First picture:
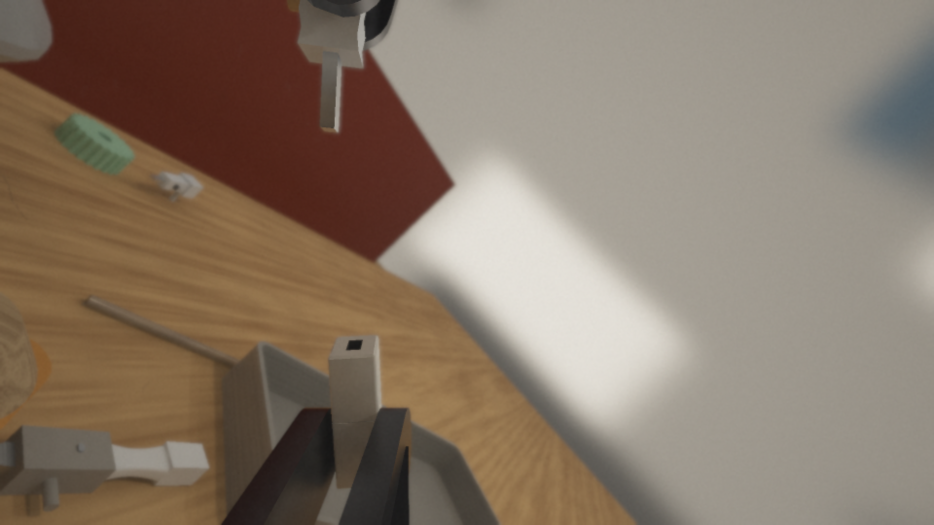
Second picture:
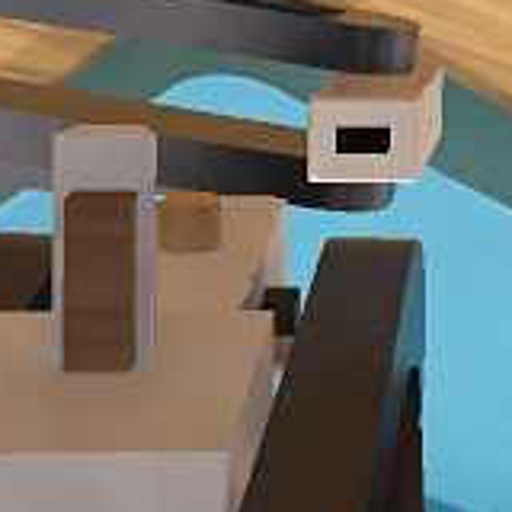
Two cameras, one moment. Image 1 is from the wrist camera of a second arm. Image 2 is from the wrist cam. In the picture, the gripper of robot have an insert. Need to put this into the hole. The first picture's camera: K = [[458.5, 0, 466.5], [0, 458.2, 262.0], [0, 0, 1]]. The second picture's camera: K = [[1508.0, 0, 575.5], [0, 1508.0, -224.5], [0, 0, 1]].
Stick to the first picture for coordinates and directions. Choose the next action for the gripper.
Tilt the insert's rear end 6° left and 3° towards the camera, pivoting on its tip. Shift the insert 2.0 mm right and 2.9 mm away from the camera. Then push it straight in.
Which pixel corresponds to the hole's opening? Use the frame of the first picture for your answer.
x=354, y=344
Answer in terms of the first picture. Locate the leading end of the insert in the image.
x=329, y=130
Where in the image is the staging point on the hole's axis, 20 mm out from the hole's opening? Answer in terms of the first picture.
x=348, y=229
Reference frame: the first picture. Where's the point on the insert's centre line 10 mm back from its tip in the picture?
x=332, y=61
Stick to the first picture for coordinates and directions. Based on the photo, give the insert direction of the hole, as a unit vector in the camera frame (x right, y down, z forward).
[0.01, 0.98, 0.19]
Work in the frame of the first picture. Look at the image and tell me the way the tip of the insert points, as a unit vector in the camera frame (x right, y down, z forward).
[-0.08, 0.99, 0.11]
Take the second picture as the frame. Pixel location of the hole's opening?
x=362, y=139
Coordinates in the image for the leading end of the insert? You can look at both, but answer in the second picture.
x=241, y=210
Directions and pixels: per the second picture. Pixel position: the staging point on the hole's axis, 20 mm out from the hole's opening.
x=326, y=186
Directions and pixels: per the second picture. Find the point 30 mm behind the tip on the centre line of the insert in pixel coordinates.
x=139, y=419
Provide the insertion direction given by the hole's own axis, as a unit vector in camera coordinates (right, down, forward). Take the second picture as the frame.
[0.00, 0.06, 1.00]
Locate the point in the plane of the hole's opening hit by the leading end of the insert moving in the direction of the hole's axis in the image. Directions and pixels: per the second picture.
x=328, y=121
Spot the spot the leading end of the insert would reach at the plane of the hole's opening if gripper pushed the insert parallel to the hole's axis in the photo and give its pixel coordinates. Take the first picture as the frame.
x=342, y=352
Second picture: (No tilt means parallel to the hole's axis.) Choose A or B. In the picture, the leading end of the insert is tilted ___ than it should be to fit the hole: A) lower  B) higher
B
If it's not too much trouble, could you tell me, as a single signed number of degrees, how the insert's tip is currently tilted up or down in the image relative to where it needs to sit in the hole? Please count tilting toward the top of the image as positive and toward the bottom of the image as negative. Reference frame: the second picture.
+6°
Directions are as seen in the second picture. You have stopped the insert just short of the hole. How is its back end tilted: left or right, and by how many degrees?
Right, 4°
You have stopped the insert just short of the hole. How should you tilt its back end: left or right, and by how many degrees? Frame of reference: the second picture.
Left, 4°
